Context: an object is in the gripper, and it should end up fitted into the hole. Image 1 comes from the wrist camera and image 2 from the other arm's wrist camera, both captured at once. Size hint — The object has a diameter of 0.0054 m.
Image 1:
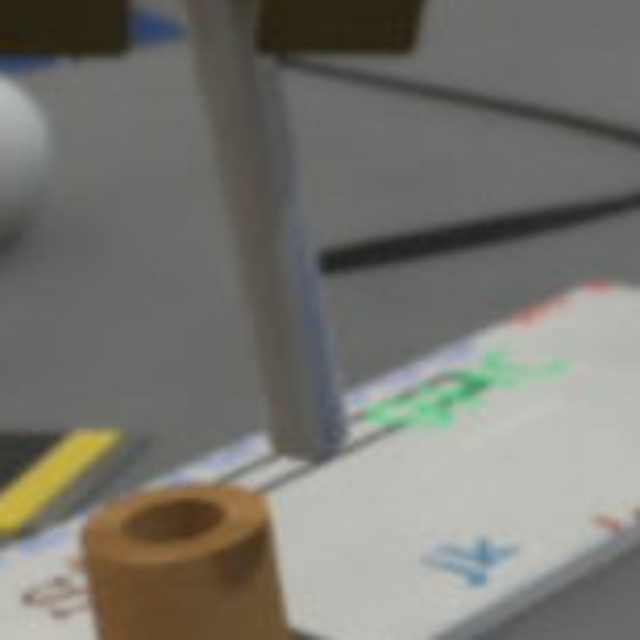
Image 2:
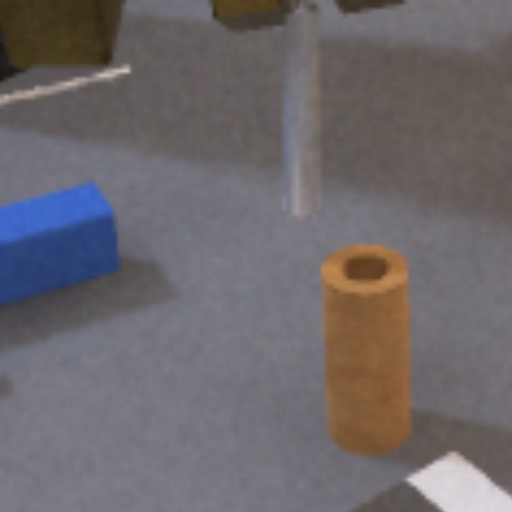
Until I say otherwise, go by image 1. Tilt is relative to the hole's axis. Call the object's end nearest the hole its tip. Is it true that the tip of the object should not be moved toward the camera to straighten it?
No
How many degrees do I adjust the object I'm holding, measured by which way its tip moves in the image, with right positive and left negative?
-2°
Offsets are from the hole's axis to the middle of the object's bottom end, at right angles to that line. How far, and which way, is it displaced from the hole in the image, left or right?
10 mm right
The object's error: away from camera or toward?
Toward the camera.
